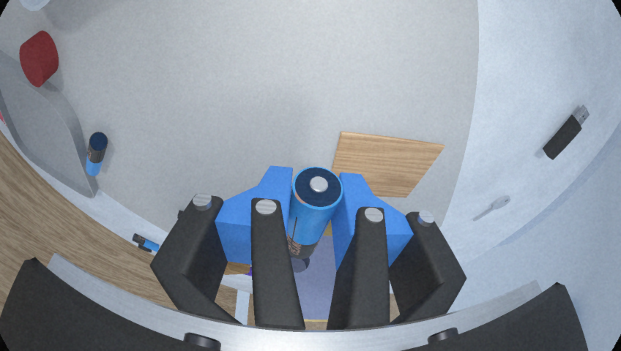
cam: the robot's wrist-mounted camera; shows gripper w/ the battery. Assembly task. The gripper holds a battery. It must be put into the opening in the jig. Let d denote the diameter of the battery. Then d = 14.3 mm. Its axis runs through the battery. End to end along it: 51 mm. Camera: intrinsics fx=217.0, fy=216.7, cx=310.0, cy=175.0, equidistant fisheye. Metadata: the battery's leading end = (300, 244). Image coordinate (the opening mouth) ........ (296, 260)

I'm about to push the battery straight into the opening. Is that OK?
Yes. It's lined up and straight, so push it straight in.
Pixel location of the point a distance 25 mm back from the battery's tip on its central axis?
(306, 223)
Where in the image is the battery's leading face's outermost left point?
(285, 244)
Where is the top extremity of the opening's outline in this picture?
(297, 248)
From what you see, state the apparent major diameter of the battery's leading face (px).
30
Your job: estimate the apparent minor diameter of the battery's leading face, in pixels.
28
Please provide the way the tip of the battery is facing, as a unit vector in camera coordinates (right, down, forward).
[-0.14, 0.60, 0.79]
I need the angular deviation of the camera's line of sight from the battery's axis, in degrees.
19.4
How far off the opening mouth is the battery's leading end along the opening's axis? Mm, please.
Can't tell exactly when looking along the axis: probably 26 to 40 mm. A side view would help.
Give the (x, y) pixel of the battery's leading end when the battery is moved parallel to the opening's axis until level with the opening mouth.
(296, 259)
